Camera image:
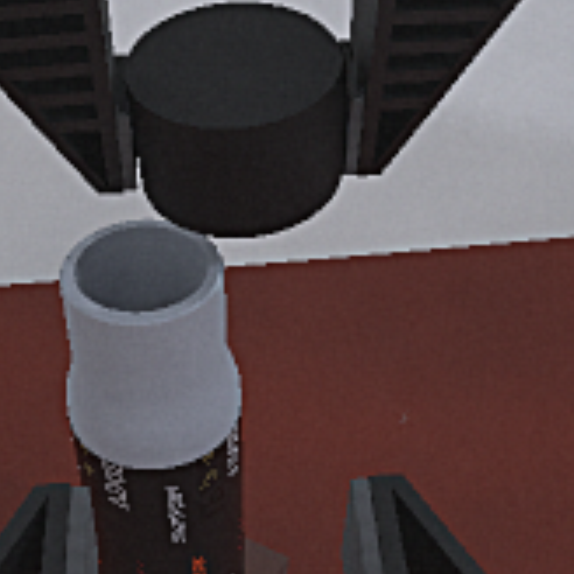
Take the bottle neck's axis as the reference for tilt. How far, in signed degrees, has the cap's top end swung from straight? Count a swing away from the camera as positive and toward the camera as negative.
-6°

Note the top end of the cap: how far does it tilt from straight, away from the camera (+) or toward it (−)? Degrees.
-6°

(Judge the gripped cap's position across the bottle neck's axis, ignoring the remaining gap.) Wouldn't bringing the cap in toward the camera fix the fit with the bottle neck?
Yes

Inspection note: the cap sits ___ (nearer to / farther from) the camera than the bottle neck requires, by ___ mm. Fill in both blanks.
Farther from, 5.0 mm

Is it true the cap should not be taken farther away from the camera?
Yes

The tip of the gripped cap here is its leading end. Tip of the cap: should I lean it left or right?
Left.

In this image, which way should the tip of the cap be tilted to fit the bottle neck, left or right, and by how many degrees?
Left, 3 degrees

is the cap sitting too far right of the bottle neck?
yes
